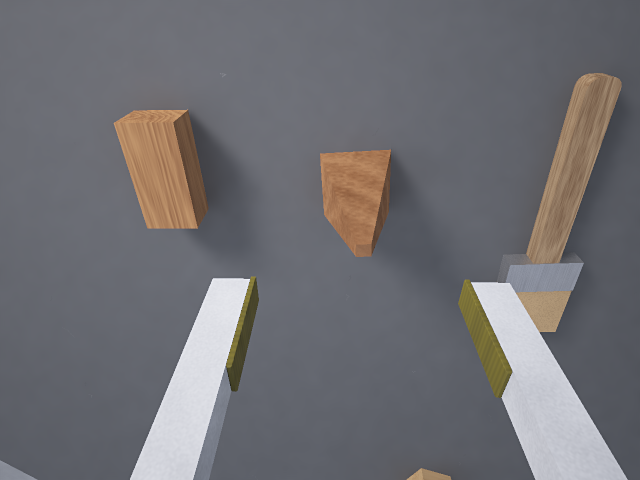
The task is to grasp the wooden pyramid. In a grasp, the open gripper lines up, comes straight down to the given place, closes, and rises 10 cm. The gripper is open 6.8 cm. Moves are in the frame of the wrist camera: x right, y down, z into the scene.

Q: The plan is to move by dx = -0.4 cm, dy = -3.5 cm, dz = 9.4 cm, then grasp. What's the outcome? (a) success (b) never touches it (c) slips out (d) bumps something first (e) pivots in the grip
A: a

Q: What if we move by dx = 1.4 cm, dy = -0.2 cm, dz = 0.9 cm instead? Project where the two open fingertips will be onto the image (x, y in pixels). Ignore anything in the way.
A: (301, 278) and (490, 281)

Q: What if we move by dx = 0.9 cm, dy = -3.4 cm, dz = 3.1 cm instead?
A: (292, 198) and (455, 200)

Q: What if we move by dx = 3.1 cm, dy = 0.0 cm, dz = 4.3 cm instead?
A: (342, 275) and (495, 278)

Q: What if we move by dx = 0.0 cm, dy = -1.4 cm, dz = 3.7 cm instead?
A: (271, 245) and (428, 247)
